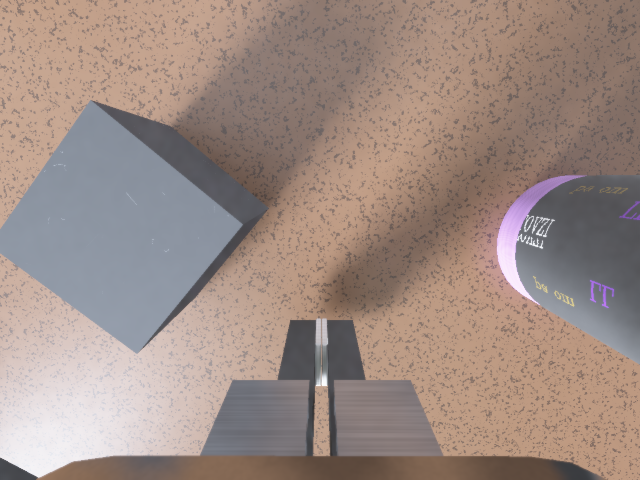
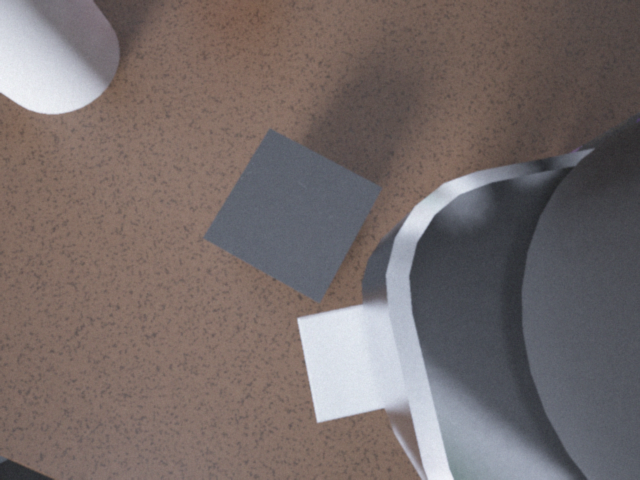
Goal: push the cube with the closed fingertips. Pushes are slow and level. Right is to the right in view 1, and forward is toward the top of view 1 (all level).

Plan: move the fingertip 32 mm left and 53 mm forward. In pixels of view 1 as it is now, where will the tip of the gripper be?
(241, 212)

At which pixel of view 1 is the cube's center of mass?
(156, 223)

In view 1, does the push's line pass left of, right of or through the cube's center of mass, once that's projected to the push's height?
Right of it

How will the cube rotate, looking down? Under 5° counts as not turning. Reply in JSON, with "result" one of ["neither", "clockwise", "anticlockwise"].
{"result": "anticlockwise"}

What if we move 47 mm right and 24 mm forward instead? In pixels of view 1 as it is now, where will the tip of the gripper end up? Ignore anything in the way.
(434, 283)

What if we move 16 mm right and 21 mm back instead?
(357, 382)
